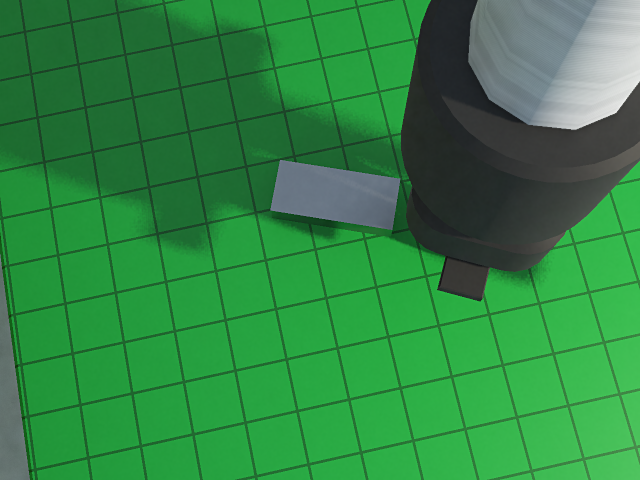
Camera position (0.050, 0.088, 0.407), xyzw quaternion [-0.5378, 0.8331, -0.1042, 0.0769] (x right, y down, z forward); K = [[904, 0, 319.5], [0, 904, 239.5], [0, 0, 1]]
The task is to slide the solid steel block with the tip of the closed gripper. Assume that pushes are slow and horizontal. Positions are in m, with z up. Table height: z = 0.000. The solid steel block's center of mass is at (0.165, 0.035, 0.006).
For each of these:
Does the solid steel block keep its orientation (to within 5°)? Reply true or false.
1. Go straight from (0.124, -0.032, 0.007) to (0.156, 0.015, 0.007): true
